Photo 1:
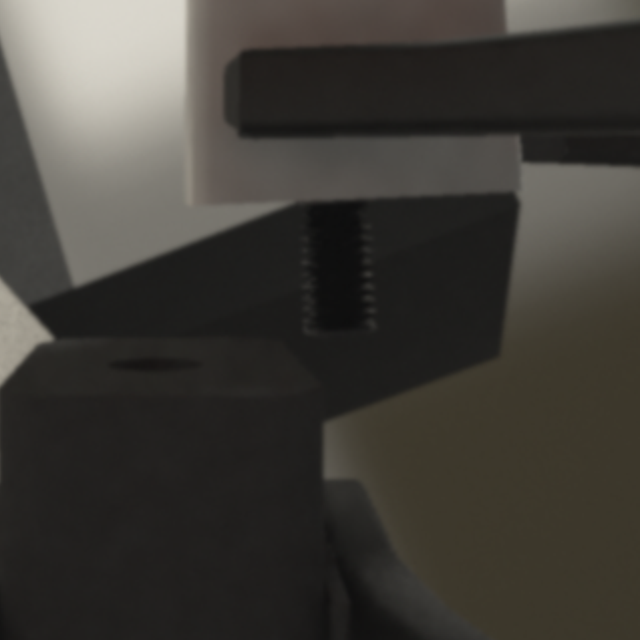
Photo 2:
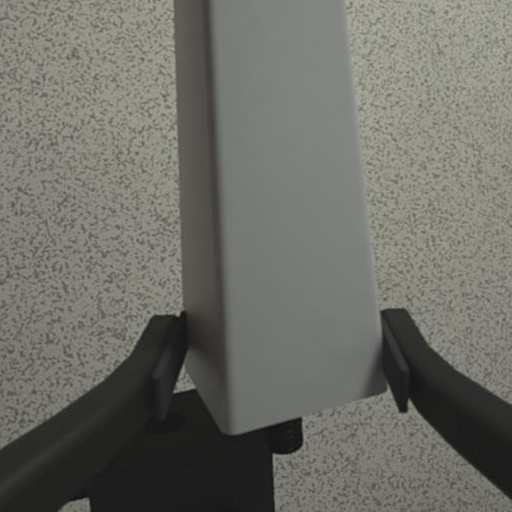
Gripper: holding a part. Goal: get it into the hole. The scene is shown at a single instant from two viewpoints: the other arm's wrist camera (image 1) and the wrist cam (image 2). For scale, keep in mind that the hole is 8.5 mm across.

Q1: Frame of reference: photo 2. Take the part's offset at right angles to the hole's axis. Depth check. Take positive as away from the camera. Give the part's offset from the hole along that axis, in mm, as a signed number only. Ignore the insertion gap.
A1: -14.1
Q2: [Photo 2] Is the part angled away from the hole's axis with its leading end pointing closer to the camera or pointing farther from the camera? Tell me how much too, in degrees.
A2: closer, 1.9°
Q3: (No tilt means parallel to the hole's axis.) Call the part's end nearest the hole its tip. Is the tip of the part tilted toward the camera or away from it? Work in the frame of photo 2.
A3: toward
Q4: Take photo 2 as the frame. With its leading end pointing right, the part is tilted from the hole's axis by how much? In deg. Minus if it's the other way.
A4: 1.4
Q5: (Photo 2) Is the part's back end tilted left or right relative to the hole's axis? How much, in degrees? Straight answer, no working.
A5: left, 1.4°
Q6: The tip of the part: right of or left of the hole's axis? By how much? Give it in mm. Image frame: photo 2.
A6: right, 24.2 mm
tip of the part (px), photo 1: x=339, y=331
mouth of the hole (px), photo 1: x=155, y=364
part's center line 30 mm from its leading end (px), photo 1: x=329, y=48
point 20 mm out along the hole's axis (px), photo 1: x=153, y=139
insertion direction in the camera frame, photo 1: [0.01, 1.00, 0.05]
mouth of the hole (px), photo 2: x=165, y=423
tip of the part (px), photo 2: x=284, y=444
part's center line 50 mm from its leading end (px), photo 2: x=267, y=195
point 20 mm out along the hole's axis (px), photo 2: x=158, y=336
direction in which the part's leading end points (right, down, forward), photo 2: [0.06, 0.99, 0.15]
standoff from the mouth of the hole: 0.7 mm
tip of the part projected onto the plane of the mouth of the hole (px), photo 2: x=284, y=447
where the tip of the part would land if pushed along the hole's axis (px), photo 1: x=339, y=337
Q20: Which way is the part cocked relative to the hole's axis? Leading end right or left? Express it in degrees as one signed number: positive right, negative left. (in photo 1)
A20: 2.1
